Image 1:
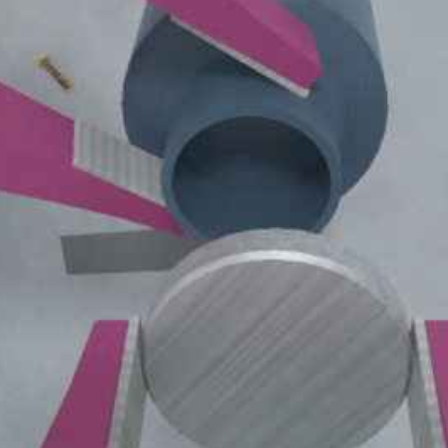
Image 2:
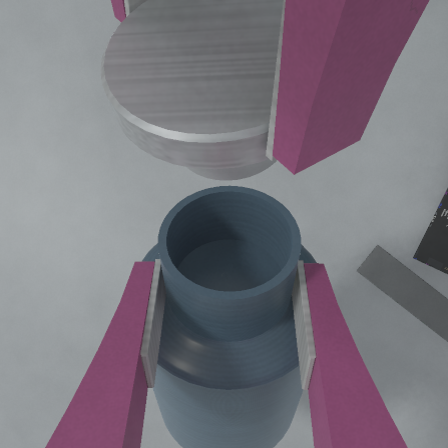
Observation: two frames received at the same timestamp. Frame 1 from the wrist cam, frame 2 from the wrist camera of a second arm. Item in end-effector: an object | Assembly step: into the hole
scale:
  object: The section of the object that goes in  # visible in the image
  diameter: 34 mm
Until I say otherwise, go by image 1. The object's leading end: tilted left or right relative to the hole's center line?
right
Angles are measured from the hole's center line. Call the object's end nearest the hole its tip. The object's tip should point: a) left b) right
a
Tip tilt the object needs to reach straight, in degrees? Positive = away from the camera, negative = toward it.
-8°
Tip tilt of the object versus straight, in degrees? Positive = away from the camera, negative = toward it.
+8°
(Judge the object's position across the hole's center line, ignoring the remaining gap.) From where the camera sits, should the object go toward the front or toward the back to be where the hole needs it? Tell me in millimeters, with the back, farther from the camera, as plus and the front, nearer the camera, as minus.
-4.5 mm
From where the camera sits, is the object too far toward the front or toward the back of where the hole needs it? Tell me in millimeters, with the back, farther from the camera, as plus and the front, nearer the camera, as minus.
+4.5 mm
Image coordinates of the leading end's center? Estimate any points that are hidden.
x=279, y=294
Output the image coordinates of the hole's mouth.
x=251, y=187
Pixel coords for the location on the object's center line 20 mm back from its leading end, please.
x=276, y=356
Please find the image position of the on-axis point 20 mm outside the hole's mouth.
x=248, y=244
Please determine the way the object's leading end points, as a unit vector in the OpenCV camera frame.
[0.04, -0.58, 0.81]
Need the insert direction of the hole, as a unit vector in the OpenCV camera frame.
[0.01, -0.69, 0.72]
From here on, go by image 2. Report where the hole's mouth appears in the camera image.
x=229, y=237
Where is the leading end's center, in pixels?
x=230, y=134
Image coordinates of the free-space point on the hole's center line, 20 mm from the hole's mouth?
x=230, y=187
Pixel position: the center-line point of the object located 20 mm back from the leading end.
x=221, y=64
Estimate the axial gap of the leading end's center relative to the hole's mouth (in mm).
30.0 mm
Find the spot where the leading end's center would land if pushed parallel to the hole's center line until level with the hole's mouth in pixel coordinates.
x=229, y=216
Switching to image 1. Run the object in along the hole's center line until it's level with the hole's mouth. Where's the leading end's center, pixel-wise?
x=279, y=205
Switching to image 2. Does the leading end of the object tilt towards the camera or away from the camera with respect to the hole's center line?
away
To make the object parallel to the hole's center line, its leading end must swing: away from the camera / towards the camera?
towards
